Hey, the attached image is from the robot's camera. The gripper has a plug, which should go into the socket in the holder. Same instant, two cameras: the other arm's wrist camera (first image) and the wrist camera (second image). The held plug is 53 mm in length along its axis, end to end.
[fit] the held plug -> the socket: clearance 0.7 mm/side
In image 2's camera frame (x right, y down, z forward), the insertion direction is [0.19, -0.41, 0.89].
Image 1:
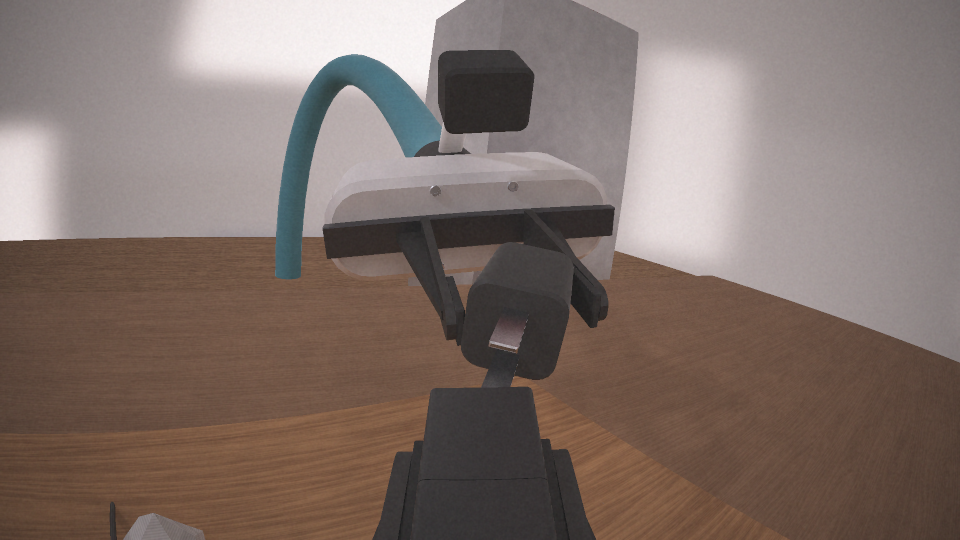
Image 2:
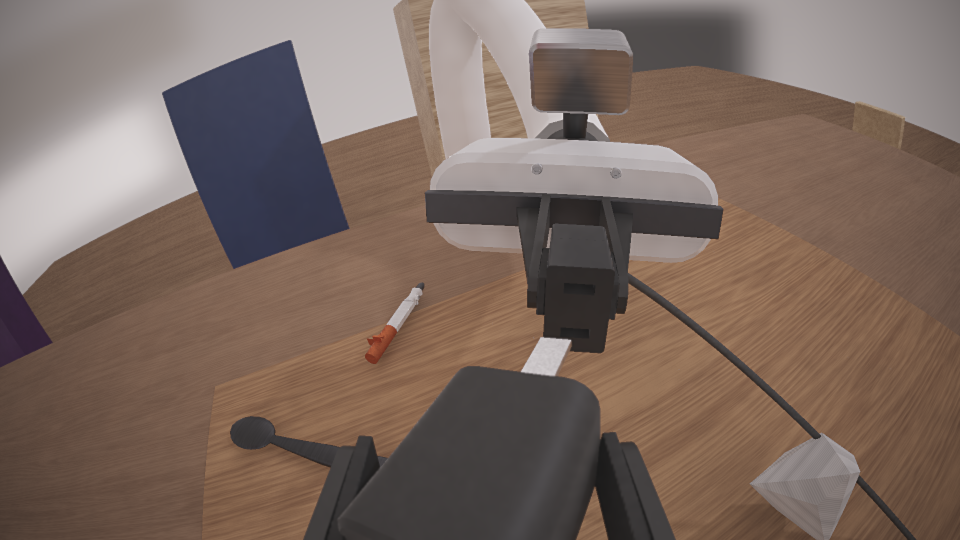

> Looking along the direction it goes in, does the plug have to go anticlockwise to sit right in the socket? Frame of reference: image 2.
No
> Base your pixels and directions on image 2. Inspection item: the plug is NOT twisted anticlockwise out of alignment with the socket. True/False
False
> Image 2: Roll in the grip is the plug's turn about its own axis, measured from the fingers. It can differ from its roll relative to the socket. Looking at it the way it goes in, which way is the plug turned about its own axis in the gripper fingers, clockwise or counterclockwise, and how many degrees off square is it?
10° counterclockwise
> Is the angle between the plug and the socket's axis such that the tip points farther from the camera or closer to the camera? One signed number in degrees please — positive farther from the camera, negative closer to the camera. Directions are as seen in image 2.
-2
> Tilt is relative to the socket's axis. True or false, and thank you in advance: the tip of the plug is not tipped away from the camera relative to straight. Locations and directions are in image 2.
True
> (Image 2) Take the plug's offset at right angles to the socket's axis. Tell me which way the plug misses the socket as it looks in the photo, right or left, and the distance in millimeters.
Left, 4 millimeters
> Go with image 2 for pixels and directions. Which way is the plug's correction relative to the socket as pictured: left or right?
Right
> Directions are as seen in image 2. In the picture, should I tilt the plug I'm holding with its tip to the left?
Yes
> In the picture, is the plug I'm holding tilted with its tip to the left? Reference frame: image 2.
No
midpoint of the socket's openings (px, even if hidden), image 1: (482, 441)
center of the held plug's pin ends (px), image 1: (498, 372)
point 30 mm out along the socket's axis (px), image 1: (480, 349)
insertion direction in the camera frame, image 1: [0.01, 0.38, -0.92]
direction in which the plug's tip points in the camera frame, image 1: [-0.24, 0.33, -0.91]
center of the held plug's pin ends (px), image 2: (559, 365)
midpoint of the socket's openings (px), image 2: (577, 311)
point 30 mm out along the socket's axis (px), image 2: (576, 389)
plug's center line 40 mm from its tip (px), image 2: (475, 525)
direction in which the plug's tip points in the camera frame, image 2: [0.42, -0.42, 0.80]
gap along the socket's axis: 22 mm
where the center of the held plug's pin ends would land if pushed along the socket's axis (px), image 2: (562, 313)
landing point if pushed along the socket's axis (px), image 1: (503, 443)
